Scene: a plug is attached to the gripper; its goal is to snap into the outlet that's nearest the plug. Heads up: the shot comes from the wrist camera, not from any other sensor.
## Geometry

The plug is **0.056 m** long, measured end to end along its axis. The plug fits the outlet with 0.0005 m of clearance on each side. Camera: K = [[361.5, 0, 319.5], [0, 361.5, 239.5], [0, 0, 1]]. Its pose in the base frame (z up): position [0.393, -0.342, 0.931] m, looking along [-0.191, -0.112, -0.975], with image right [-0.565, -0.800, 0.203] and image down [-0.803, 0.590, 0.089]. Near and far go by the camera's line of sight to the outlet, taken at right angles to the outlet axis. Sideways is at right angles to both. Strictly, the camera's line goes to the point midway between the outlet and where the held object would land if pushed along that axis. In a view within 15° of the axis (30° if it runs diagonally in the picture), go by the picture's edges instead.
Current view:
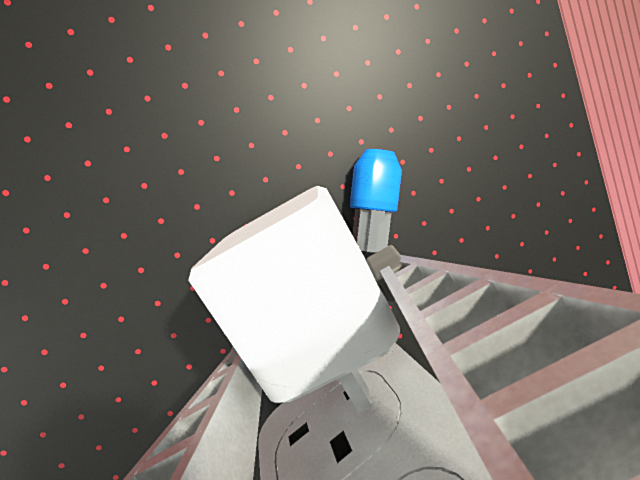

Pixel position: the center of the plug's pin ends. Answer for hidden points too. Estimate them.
(361, 384)

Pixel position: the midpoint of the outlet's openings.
(333, 429)

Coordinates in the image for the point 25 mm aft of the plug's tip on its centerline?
(320, 316)

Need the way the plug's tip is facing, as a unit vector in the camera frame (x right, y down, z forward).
[0.49, 0.85, 0.21]

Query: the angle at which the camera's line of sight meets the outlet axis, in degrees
56

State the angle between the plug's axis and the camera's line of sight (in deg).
56

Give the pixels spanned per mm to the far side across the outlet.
2.1

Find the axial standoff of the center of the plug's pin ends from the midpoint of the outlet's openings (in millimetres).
5

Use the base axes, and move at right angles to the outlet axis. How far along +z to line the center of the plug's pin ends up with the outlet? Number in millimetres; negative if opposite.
2

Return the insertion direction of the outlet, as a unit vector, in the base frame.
[-1.00, 0.00, 0.00]

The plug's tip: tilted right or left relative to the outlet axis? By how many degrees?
5° left

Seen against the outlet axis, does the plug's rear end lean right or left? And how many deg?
5° right

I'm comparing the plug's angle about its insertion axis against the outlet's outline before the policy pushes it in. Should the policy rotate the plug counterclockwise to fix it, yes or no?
Yes.

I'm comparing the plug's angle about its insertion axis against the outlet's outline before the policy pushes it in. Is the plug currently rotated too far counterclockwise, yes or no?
No.

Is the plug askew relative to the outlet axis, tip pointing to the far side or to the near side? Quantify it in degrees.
2° to the far side

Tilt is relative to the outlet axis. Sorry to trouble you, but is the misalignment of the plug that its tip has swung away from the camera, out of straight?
Yes

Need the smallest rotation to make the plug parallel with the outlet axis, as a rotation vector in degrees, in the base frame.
[0, 2, 5]

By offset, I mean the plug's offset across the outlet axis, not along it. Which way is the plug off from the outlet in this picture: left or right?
right

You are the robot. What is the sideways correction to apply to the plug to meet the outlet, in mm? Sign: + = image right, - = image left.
-14 mm

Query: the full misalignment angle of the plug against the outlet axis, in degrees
5
